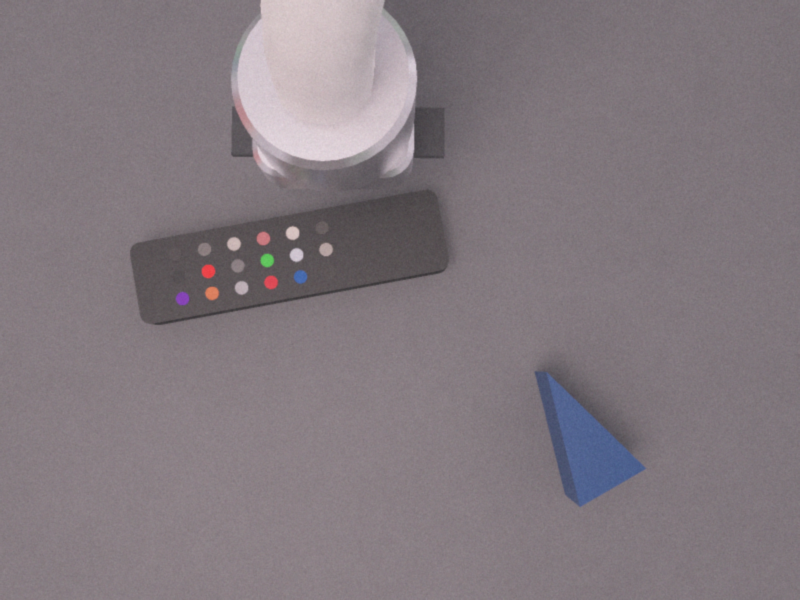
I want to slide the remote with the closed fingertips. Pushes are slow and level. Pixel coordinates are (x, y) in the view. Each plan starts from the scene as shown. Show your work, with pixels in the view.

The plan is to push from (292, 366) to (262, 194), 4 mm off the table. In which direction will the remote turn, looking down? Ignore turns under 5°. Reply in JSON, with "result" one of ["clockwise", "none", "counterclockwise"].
Center of mass: (291, 258)
Looking along the push, its line passes 10 mm left of the center of mass.
Pushing on the left turns it clockwise.
Answer: {"result": "clockwise"}

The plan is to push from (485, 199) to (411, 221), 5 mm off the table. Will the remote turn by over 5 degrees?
Center of mass: (291, 258)
Looking along the push, its line passes 1 mm right of the center of mass.
That leaves almost no lever to turn it.
Answer: No
